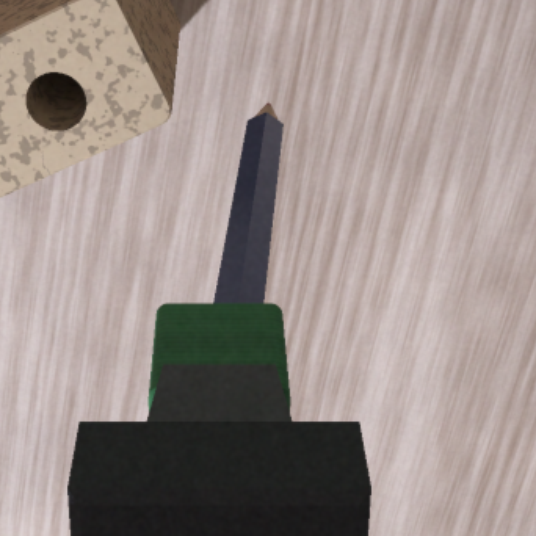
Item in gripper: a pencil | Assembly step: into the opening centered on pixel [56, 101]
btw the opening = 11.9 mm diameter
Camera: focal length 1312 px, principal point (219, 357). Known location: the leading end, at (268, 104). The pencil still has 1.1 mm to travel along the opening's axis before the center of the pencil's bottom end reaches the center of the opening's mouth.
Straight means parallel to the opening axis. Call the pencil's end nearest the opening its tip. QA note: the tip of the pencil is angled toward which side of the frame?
Right

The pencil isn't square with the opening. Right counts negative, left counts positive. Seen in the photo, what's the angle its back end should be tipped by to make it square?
-4°

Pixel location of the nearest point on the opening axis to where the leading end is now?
(55, 103)

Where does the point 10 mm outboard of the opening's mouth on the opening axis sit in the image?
(50, 118)

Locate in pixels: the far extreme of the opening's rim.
(53, 130)

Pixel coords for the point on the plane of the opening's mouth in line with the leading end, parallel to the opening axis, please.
(268, 102)

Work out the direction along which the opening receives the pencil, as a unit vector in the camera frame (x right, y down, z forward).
[0.00, -0.48, 0.88]

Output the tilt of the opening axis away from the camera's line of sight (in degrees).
19

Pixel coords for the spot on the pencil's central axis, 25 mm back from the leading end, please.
(262, 147)

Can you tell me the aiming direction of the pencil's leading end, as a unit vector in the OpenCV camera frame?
[0.08, -0.47, 0.88]

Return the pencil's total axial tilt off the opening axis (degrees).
4
